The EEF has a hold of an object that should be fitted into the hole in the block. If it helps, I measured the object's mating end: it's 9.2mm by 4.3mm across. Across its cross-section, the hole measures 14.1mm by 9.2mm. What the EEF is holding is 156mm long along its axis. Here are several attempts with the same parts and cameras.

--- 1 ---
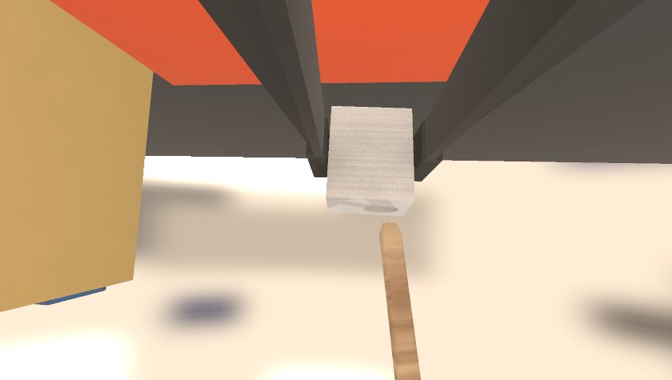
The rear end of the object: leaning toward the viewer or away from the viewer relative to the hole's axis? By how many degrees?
1.0° toward
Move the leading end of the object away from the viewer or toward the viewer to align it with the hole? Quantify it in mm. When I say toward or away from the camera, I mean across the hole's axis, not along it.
0.5 mm away
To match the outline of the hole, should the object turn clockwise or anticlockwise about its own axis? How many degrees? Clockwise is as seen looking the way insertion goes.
14.6° anticlockwise
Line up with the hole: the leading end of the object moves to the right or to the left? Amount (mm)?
3.3 mm left
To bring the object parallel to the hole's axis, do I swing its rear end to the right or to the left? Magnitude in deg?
6.4° left
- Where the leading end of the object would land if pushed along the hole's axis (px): (389, 209)
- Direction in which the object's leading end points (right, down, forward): [-0.06, -0.94, 0.35]
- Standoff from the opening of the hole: 6.0 mm

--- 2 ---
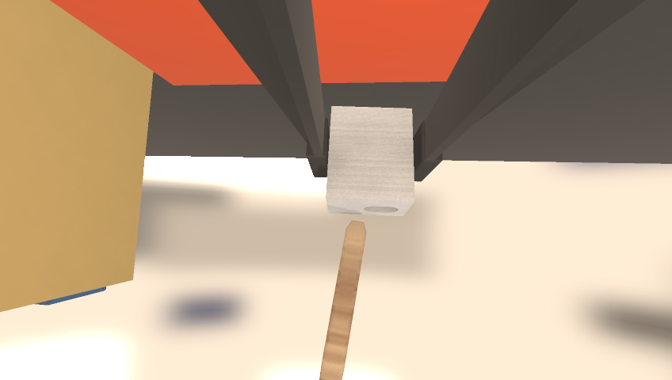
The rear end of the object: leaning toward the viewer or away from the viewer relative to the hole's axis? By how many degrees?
1.8° away
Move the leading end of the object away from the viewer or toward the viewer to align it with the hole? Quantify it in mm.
9.3 mm toward
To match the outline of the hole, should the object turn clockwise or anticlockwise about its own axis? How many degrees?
0.0°
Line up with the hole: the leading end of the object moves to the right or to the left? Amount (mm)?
9.8 mm right
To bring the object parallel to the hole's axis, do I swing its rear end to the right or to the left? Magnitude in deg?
8.1° right
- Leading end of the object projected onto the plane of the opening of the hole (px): (358, 214)
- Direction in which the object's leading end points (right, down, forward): [0.19, -0.94, 0.27]
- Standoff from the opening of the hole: 3.3 mm

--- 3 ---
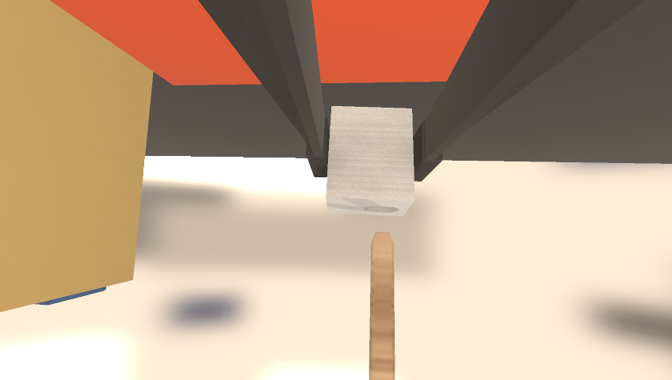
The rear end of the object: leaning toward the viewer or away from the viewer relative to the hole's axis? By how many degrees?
2.5° toward
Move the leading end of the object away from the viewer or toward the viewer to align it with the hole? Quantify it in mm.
2.8 mm toward
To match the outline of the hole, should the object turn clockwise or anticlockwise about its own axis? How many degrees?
2.8° clockwise
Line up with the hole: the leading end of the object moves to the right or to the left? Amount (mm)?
0.6 mm left
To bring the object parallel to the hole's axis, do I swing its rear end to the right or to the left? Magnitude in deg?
0.0°
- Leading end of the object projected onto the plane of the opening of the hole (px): (382, 211)
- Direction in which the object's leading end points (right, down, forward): [0.06, -0.93, 0.36]
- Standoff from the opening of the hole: 9.2 mm

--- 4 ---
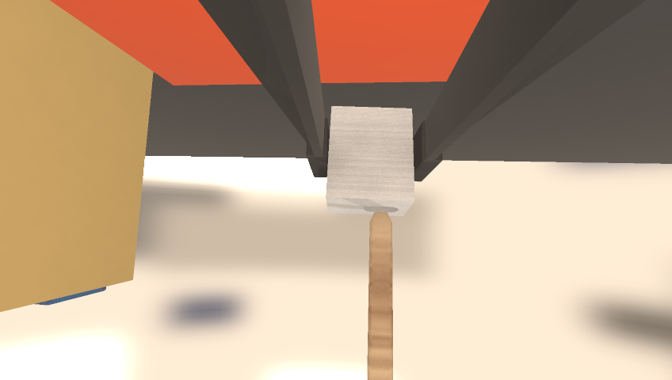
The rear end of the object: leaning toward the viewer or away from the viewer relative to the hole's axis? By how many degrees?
0.0°
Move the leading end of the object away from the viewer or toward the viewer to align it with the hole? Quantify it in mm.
0.0 mm
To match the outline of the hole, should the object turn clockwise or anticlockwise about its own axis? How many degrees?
0.0°
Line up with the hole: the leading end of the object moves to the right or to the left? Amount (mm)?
0.0 mm
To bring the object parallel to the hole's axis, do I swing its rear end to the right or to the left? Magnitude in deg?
0.0°
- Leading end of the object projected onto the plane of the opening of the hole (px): (381, 209)
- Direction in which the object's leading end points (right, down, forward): [0.05, -0.95, 0.32]
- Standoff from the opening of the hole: 1.6 mm

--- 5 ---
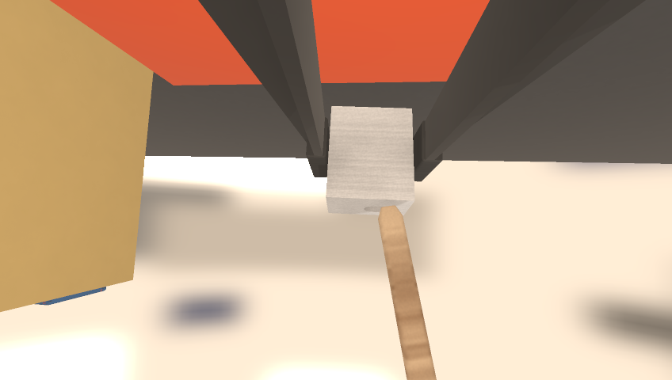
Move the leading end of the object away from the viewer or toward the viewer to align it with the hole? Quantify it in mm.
13.6 mm away
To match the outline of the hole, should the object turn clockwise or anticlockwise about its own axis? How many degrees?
1.9° anticlockwise
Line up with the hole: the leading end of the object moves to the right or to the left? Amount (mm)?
2.8 mm left
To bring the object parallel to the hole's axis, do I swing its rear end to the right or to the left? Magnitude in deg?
10.4° left
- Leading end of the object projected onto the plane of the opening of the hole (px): (388, 199)
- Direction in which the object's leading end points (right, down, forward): [-0.13, -0.94, 0.31]
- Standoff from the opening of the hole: 2.7 mm

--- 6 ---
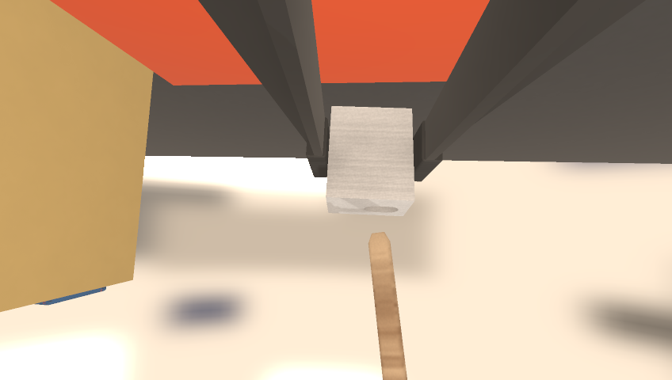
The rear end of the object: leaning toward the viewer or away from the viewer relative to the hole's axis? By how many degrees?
5.1° away
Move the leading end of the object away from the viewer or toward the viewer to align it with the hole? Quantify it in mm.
3.4 mm toward
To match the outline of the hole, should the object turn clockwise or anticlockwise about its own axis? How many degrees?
20.2° clockwise
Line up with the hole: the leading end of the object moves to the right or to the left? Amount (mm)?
1.2 mm right
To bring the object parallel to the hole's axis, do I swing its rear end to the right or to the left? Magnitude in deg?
7.0° left
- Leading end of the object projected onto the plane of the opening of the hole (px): (378, 211)
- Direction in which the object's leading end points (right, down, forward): [-0.08, -0.97, 0.25]
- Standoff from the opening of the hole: 9.1 mm

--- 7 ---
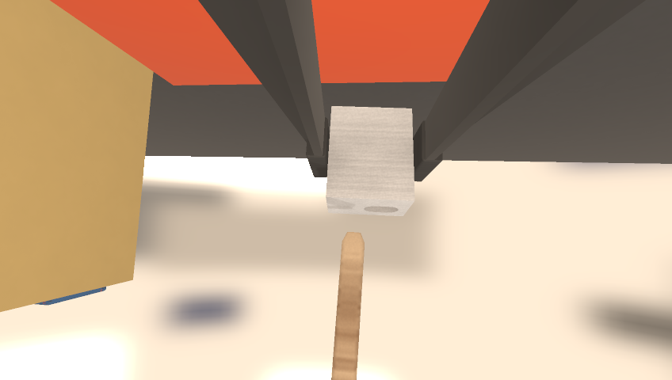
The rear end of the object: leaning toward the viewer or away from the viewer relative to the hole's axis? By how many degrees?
4.6° away
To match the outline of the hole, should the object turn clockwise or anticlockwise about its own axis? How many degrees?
1.6° clockwise
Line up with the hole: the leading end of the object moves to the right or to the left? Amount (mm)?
10.8 mm right
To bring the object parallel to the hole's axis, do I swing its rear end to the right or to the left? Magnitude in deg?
2.3° right
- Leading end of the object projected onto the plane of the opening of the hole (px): (354, 208)
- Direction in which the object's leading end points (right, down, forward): [0.08, -0.97, 0.24]
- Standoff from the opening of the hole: 10.1 mm

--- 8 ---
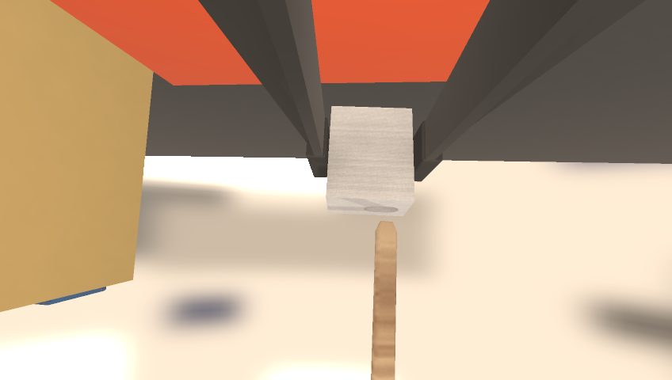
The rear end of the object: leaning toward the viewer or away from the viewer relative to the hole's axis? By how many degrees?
4.5° away
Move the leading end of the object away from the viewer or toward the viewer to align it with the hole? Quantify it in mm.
0.8 mm toward
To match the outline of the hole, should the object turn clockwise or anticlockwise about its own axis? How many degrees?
18.2° anticlockwise
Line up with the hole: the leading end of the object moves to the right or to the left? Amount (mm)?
2.2 mm left
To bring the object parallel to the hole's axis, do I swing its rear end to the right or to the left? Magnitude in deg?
1.2° right
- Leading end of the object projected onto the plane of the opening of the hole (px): (386, 210)
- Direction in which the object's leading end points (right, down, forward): [0.06, -0.97, 0.24]
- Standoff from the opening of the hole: 4.9 mm
